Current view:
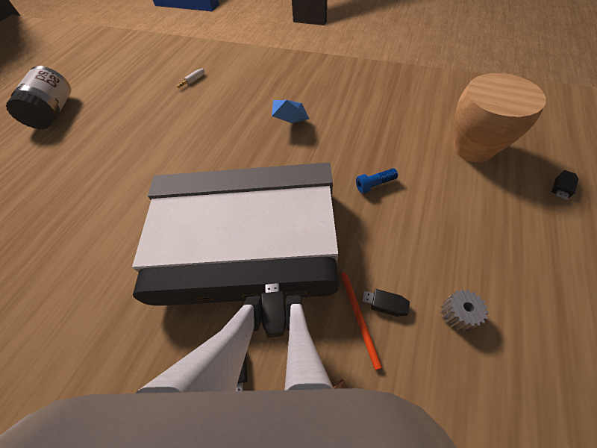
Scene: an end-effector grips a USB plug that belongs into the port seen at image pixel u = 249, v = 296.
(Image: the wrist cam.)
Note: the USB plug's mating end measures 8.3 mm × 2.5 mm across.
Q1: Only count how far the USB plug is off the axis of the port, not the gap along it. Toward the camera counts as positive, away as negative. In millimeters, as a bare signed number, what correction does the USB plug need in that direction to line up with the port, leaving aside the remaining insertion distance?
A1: -24.8

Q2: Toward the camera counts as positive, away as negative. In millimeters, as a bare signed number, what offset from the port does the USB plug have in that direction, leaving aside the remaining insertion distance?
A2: 24.8

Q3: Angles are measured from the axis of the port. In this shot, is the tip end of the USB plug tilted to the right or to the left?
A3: It's tilted to the left.

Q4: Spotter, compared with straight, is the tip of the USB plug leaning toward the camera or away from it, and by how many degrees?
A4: Away from the camera, 11.1°

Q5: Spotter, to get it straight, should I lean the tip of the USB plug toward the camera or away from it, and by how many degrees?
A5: Toward the camera, 11.1°

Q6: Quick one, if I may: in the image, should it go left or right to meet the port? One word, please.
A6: left
